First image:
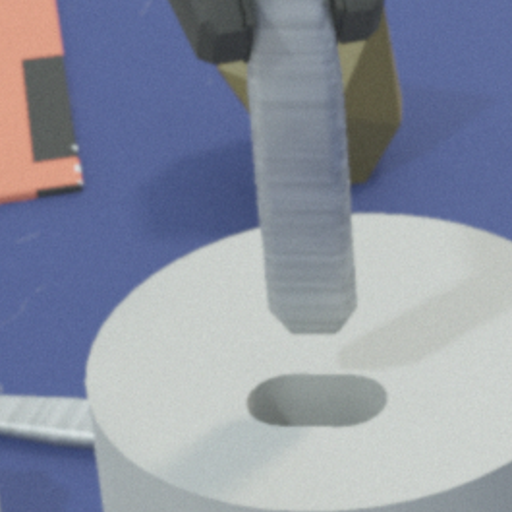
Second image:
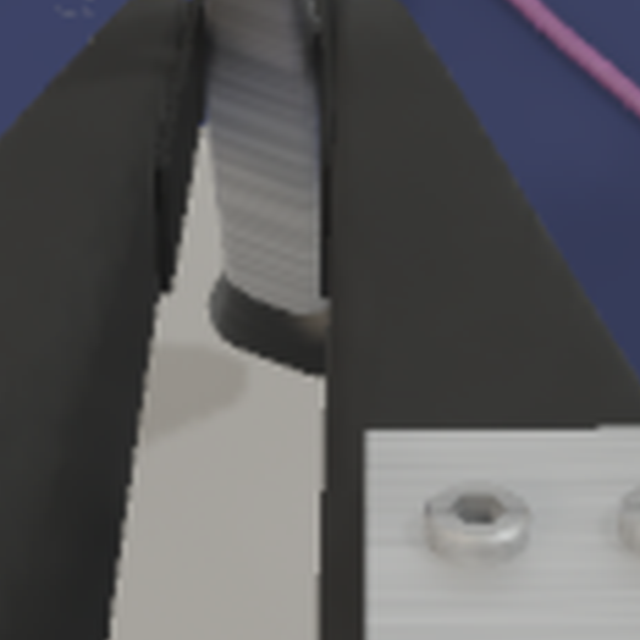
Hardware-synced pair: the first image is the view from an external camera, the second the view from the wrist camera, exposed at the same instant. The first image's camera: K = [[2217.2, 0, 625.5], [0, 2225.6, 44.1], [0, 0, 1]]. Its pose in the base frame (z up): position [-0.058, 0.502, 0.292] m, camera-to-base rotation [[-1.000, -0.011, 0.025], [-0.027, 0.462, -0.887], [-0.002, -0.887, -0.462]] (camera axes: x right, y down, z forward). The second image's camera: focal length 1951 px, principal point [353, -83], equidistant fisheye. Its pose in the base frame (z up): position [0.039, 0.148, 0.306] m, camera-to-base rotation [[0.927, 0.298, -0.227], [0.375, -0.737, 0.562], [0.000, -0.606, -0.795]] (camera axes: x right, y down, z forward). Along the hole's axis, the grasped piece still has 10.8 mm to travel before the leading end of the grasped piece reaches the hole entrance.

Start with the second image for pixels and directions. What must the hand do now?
It's lined up and straight, so slide it straight in.
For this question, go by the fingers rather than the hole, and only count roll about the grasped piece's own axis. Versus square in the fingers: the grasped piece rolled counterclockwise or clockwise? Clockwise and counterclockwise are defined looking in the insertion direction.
Clockwise
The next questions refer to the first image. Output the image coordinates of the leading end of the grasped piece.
[314, 328]
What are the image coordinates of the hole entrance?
[317, 399]
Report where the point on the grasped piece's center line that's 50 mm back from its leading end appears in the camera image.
[290, 21]
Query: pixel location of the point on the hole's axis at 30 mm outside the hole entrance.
[303, 226]
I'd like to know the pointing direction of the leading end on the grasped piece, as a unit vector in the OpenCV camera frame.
[0.00, 0.89, 0.46]
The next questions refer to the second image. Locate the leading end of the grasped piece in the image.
[281, 295]
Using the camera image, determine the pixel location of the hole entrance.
[292, 316]
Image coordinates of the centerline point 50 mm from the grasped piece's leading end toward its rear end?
[263, 55]
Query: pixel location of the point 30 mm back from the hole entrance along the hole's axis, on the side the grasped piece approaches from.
[285, 193]
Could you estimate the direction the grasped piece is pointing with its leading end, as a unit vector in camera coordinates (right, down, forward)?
[0.00, 0.60, 0.80]
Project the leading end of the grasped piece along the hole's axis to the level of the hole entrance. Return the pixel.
[284, 335]
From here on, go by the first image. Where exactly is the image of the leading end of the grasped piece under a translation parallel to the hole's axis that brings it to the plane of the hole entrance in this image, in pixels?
[319, 388]
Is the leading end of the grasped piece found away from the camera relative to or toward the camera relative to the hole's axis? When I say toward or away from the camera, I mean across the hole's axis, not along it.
Away
